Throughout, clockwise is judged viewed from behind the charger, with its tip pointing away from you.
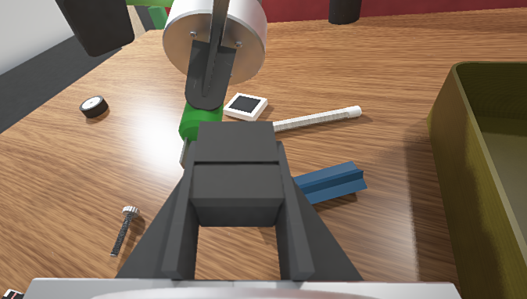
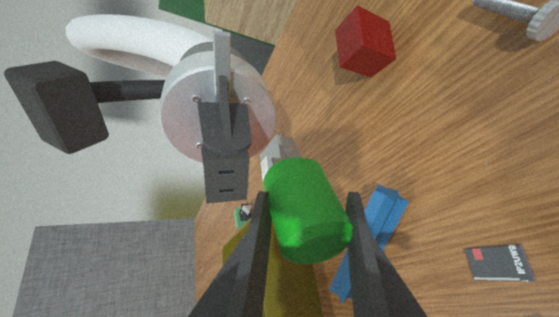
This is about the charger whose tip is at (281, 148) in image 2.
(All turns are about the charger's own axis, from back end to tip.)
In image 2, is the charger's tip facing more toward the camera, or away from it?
away

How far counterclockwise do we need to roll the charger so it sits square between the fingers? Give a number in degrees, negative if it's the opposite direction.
+23.3

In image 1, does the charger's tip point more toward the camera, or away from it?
toward
